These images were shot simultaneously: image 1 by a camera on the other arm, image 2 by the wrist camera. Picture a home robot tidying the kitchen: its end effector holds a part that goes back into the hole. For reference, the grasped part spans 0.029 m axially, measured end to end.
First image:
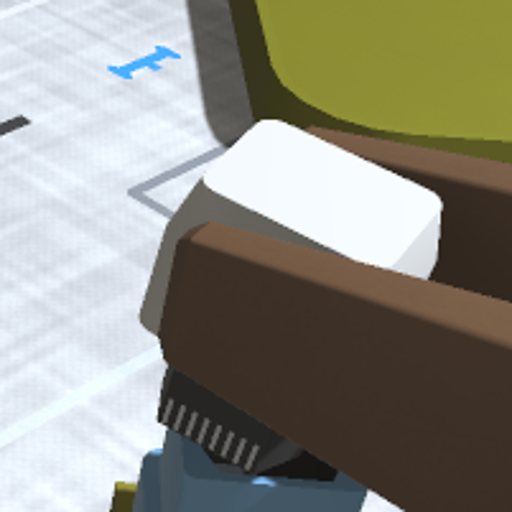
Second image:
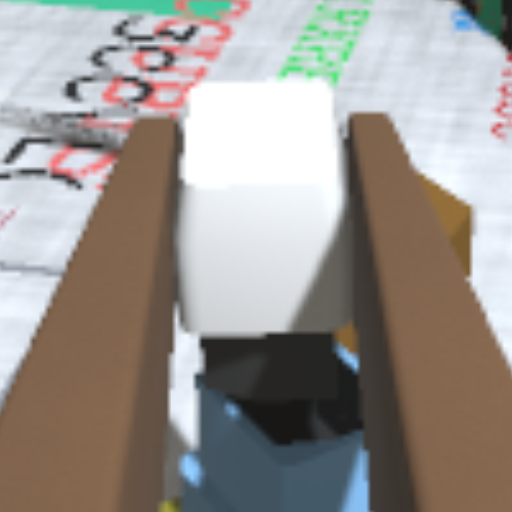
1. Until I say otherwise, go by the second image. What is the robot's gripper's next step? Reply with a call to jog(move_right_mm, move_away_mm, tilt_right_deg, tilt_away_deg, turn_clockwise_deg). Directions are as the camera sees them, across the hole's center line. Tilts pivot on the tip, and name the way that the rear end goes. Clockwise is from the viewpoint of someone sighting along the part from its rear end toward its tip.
jog(3.7, -3.2, 2, 6, -31)
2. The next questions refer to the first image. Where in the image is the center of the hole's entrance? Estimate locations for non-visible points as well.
(269, 432)
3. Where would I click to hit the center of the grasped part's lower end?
(234, 413)
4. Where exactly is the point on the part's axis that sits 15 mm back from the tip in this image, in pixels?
(276, 306)
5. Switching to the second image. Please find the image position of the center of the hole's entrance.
(303, 393)
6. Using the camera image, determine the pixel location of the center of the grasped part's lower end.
(269, 351)
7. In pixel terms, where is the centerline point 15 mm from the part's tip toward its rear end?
(264, 241)
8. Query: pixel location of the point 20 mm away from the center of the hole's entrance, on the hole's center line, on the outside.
(304, 235)
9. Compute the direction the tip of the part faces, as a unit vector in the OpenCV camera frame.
[0.01, 0.84, 0.54]
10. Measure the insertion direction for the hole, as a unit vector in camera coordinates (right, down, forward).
[-0.01, 0.89, 0.45]
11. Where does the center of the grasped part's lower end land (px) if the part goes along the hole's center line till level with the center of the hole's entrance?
(269, 376)
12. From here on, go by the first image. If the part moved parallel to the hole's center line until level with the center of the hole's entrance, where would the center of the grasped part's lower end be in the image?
(227, 437)
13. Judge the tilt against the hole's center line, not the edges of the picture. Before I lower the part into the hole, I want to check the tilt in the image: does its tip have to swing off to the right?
Yes
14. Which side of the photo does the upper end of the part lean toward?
The right.
